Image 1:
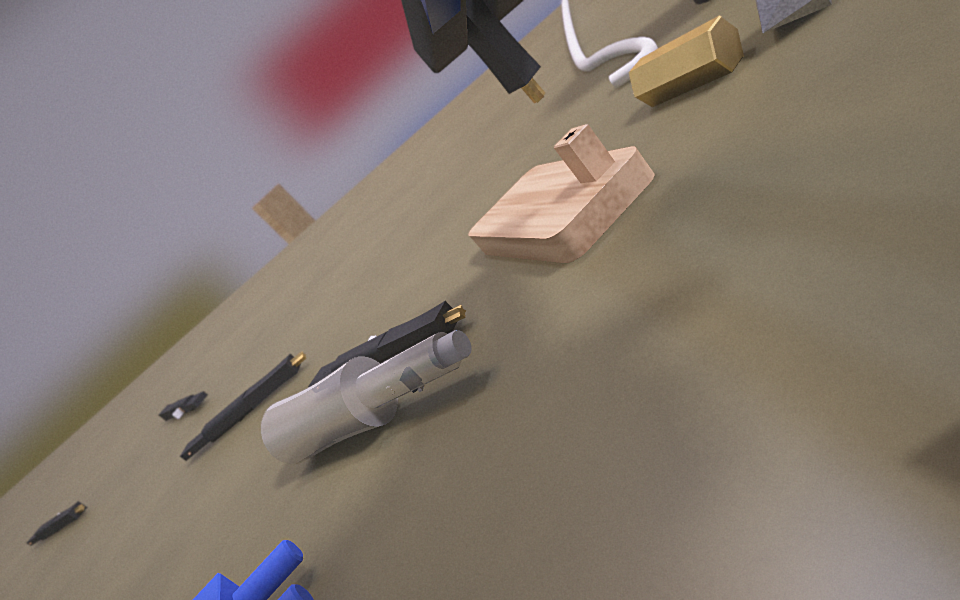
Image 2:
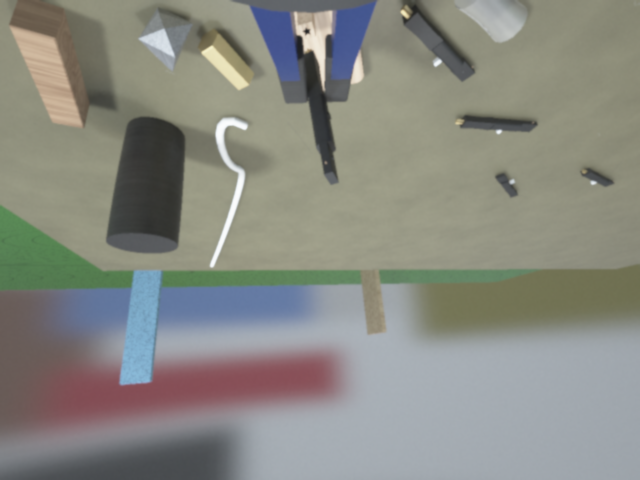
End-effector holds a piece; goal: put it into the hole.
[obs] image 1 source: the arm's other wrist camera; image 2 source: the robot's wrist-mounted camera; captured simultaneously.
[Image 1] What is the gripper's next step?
Tilt the piece's rear end 4 degrees right and 3 degrees away from the camera, pivoting on its tip. Twist it 6 degrees clockwise, as seen from its rear end. Shift the piece 1.1 mm towards the camera. Then slide it straight in.
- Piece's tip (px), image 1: [540, 98]
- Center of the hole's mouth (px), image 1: [569, 135]
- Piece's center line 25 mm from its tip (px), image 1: [475, 23]
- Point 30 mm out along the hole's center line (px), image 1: [500, 41]
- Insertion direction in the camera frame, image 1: [0.64, 0.69, 0.35]
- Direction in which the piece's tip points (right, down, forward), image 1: [0.68, 0.63, 0.37]
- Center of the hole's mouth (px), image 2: [307, 31]
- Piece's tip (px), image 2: [308, 51]
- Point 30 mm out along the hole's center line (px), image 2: [310, 75]
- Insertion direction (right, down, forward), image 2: [-0.07, -0.94, 0.33]
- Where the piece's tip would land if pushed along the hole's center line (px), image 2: [307, 33]
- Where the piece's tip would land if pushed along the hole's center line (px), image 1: [567, 135]
